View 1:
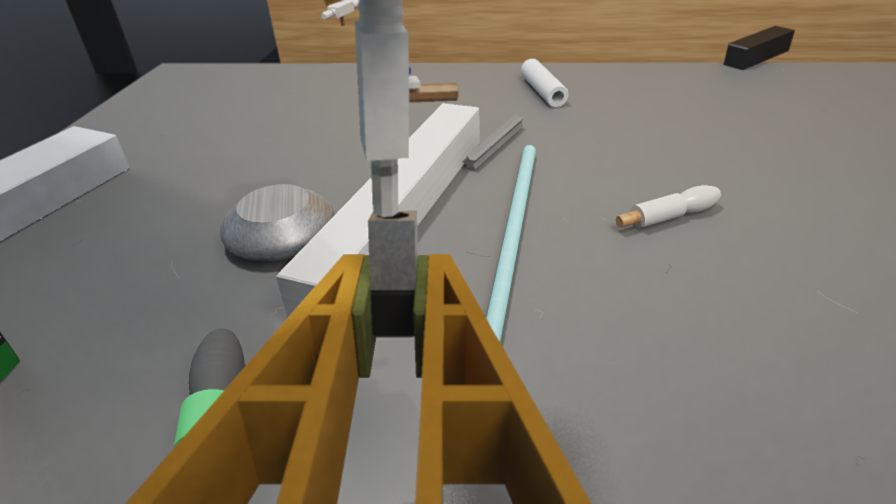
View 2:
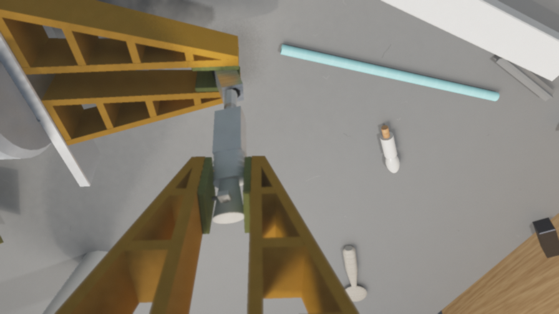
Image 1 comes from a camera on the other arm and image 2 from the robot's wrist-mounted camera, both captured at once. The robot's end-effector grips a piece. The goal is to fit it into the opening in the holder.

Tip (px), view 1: [385, 211]
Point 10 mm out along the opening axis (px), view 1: [391, 162]
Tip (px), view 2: [230, 93]

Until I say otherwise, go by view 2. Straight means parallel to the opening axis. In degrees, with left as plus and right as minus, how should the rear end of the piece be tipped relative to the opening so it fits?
-15°

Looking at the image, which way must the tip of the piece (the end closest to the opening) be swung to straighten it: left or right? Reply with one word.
left
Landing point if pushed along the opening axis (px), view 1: [385, 216]
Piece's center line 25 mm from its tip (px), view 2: [230, 139]
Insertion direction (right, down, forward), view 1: [0.00, 0.96, 0.29]
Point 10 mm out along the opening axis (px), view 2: [239, 109]
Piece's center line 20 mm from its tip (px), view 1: [382, 107]
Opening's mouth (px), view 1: [393, 215]
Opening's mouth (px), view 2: [233, 94]
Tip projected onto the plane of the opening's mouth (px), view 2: [230, 92]

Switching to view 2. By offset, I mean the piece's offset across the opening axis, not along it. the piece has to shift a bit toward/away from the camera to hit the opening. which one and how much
away, 1.5 mm

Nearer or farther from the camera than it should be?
nearer

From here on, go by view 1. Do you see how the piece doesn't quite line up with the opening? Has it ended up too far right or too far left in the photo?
It's ended up too far left.

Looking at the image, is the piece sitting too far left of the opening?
Yes
